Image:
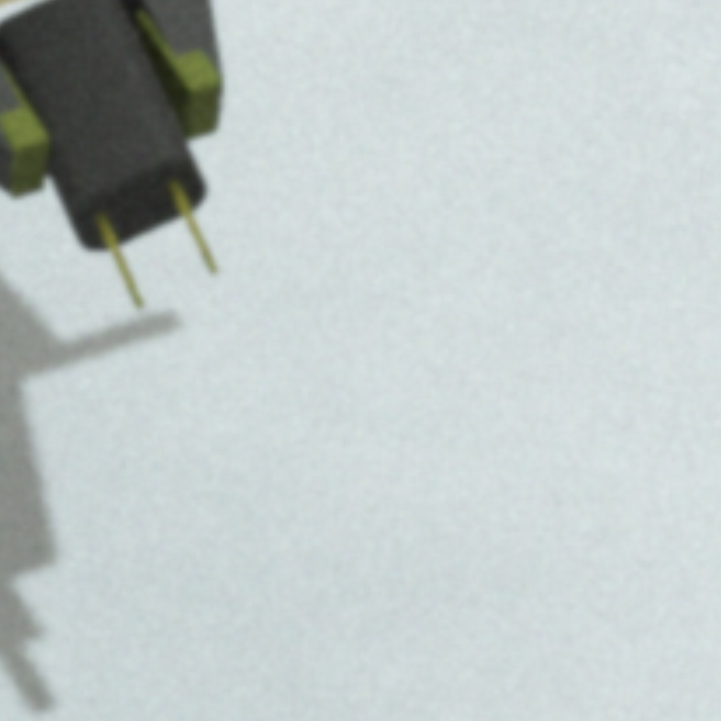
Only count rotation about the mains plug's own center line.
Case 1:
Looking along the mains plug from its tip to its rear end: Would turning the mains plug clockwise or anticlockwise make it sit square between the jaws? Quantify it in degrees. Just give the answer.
20° clockwise
